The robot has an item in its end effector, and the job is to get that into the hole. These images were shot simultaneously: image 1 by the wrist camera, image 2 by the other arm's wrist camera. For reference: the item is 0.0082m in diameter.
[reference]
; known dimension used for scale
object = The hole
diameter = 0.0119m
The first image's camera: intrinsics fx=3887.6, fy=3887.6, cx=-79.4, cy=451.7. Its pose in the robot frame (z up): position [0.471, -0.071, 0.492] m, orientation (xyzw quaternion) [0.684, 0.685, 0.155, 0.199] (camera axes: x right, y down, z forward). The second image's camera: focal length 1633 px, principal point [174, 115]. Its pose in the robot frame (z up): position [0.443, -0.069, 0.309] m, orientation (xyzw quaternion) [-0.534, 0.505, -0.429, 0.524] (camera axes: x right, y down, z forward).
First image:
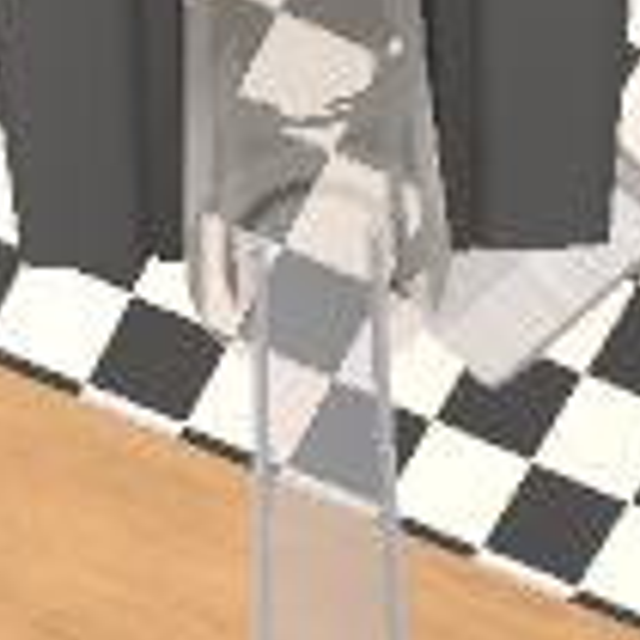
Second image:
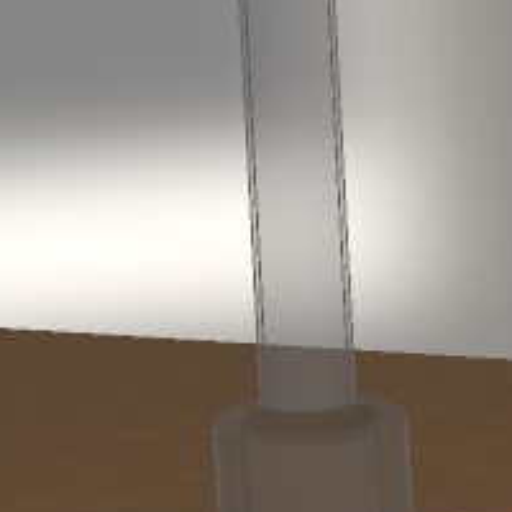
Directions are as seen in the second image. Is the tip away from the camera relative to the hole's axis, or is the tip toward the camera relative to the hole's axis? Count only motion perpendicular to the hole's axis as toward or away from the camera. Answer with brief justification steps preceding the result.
The second image: tip at [308, 402], hole at [309, 417]
The first image: tip at [317, 250], hole at [317, 263]
Let g be the gap along the axis, d the offset away from the second image's camera, and s the offset to the right in the second image
s ≈ 0.0 mm
In the second image it looks 1.3 mm out along the axis: 0.96 g + 0.27 d = 1.3
In the first image it looks -0.9 mm out along the axis: 0.44 g + 0.9 d - 0.03 s = -0.9
Solving: g = 1.9 mm, d = -1.9 mm
Answer: Toward

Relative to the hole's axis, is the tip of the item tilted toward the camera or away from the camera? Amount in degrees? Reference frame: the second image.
Toward, 5 degrees

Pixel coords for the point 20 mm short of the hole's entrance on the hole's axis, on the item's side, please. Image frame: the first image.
[326, 414]

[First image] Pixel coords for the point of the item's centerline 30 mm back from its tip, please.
[325, 523]

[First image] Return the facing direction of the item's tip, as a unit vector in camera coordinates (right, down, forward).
[0.07, -0.55, 0.83]

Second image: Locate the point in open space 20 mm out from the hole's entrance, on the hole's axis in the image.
[293, 187]

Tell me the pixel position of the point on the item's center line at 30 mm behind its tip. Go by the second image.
[289, 48]

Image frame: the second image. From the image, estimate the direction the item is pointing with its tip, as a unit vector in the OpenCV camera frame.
[0.05, 1.00, 0.00]

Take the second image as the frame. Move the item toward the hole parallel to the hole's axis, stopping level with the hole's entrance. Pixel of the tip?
[309, 423]

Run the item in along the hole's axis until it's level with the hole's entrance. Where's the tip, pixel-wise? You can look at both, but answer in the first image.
[316, 237]
